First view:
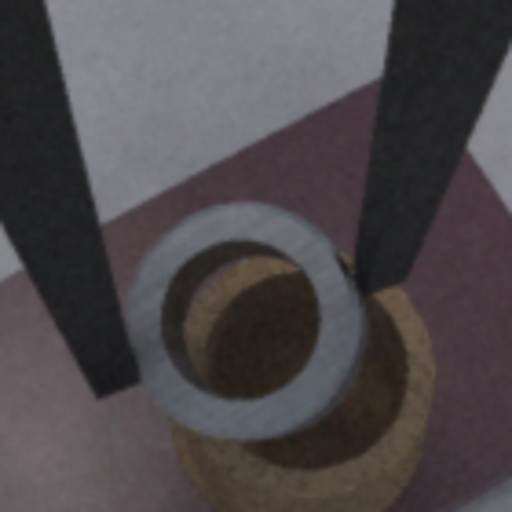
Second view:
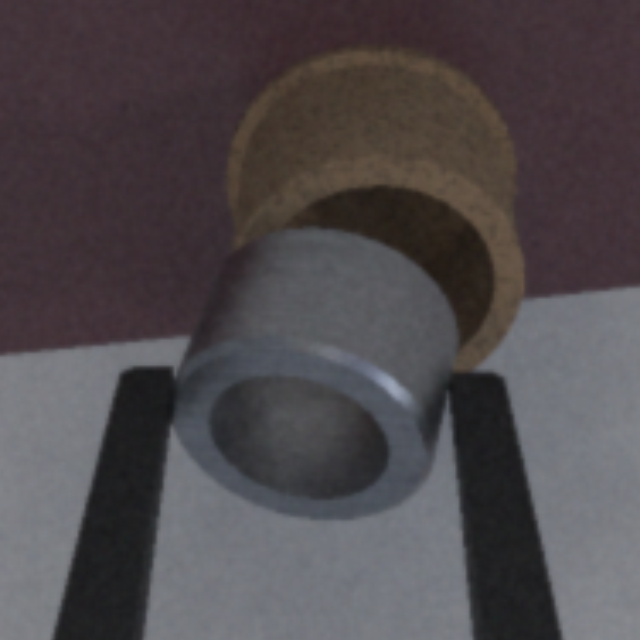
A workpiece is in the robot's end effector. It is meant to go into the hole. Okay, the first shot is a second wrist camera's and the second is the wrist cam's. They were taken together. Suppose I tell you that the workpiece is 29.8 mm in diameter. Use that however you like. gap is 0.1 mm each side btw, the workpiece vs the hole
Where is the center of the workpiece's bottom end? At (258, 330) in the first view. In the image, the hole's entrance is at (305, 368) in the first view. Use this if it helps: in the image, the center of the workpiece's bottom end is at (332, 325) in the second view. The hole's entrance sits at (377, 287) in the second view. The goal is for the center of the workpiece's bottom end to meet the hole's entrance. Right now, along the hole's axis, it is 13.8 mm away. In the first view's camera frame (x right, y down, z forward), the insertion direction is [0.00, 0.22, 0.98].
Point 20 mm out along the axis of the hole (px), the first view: (311, 327)
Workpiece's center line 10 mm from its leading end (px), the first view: (248, 324)
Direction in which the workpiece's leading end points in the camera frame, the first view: [0.13, -0.01, 0.99]
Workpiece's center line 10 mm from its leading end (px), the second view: (313, 387)
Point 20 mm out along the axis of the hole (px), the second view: (382, 386)
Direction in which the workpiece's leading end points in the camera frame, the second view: [0.23, -0.66, 0.72]
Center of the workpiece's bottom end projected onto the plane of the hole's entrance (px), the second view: (331, 260)
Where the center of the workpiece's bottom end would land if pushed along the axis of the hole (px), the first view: (257, 358)
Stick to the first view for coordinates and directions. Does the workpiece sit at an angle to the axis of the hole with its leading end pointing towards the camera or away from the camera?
Away
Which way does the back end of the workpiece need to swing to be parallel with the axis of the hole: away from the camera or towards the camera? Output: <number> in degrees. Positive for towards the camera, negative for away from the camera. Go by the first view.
-14
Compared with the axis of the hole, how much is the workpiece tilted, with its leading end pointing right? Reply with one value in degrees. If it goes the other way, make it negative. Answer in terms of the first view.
7
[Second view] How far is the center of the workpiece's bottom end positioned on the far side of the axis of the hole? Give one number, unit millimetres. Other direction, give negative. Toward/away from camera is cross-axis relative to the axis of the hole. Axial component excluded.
-4.3
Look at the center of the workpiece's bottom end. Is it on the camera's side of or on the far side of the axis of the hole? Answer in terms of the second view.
Camera's side
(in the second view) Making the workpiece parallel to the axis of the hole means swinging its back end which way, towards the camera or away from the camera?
Towards
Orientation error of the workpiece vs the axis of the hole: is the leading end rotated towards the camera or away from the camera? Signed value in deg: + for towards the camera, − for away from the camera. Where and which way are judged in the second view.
9
